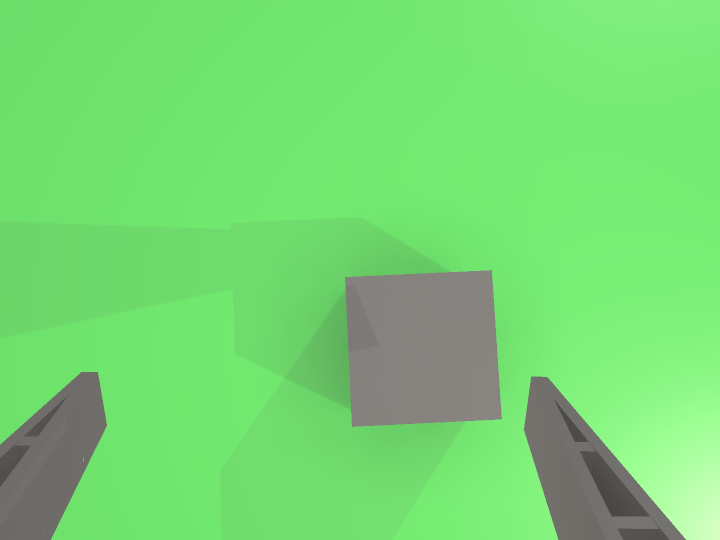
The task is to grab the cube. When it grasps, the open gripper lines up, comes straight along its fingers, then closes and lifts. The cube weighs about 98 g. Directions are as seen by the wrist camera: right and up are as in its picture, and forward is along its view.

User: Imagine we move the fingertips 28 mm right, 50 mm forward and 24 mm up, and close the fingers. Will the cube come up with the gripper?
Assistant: Yes.

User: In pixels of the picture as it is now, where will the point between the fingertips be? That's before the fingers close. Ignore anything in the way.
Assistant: (411, 299)

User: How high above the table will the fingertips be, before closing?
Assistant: 47 mm

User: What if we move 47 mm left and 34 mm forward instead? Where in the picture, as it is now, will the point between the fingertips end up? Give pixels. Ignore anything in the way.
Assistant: (166, 380)

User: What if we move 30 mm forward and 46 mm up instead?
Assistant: (321, 227)

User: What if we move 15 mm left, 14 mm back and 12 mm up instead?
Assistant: (246, 361)
